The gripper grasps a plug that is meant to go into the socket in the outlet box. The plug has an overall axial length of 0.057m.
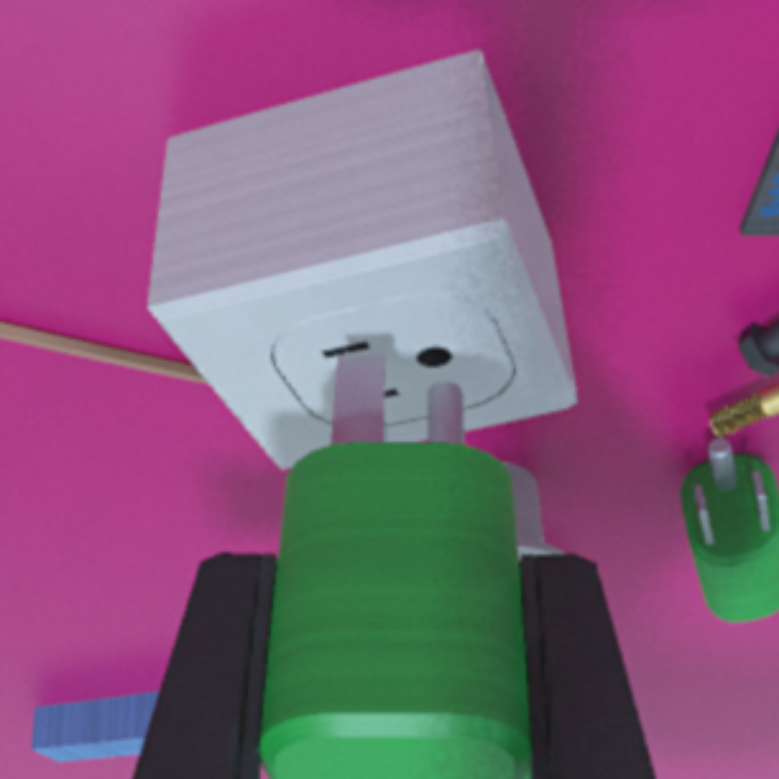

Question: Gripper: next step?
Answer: Tilt the plug's back end 3 degrees to the right and 11 degrees further from the camera, pivoting on its tip. Twist it 18 degrees anticlockwise, as seen from its back end. Shift the plug 0.7 mm to the left and 5.7 mm further from the camera. Then guide it straight in.

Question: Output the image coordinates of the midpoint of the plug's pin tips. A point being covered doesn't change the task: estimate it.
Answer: x=401, y=391

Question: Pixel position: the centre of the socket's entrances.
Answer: x=395, y=366

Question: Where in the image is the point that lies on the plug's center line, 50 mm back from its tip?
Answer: x=395, y=719

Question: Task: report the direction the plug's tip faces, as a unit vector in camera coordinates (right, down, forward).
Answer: [0.00, -0.59, 0.81]

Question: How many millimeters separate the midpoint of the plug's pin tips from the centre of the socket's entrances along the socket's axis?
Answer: 8.2 mm

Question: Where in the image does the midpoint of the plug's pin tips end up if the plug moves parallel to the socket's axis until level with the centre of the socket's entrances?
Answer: x=398, y=342
